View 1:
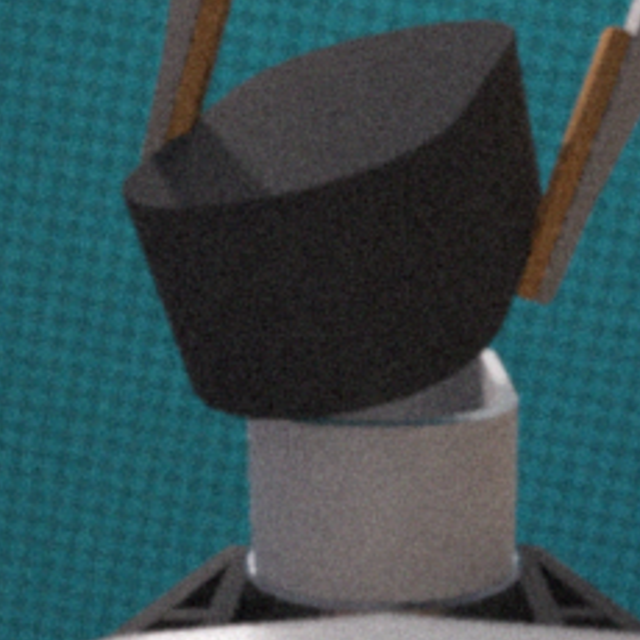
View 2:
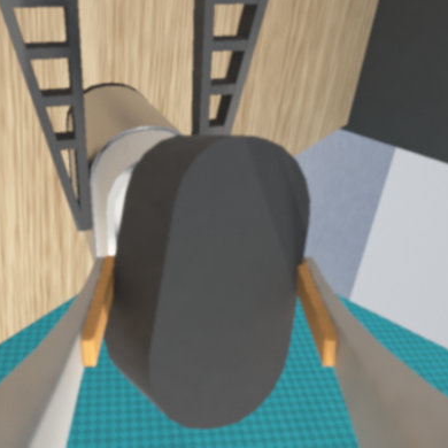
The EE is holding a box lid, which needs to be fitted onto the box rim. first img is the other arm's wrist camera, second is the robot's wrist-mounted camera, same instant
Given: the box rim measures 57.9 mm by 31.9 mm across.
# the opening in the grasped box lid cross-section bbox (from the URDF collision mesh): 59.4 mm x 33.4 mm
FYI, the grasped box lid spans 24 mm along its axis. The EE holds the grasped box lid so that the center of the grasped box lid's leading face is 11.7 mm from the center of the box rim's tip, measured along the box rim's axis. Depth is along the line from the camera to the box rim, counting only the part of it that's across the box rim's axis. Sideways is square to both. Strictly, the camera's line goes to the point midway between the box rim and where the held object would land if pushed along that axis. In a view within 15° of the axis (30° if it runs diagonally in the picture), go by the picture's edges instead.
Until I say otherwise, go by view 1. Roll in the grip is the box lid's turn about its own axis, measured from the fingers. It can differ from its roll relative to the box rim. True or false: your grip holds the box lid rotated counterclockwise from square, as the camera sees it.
False
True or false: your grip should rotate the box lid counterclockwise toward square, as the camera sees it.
True
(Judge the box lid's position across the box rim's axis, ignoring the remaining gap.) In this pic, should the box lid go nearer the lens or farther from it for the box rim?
Farther
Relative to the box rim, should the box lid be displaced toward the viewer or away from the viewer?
Away from the viewer
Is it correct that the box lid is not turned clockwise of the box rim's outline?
No
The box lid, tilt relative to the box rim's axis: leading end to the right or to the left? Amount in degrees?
13° right
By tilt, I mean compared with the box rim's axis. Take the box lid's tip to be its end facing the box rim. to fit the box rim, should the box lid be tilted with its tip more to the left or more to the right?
left
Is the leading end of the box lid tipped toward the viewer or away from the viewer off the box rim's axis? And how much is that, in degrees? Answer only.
16° away
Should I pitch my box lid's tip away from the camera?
No.
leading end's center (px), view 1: [381, 288]
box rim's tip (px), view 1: [382, 374]
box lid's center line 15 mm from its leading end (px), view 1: [351, 172]
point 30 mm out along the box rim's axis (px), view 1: [381, 135]
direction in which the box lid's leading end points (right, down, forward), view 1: [0.23, 0.84, 0.49]
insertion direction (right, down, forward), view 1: [0.00, 0.97, 0.25]
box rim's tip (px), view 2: [167, 252]
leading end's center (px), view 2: [180, 259]
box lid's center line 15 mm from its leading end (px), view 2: [213, 272]
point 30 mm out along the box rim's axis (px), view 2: [204, 317]
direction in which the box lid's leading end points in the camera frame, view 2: [-0.52, -0.06, 0.85]
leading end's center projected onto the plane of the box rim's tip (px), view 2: [167, 237]
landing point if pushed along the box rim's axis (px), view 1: [381, 381]
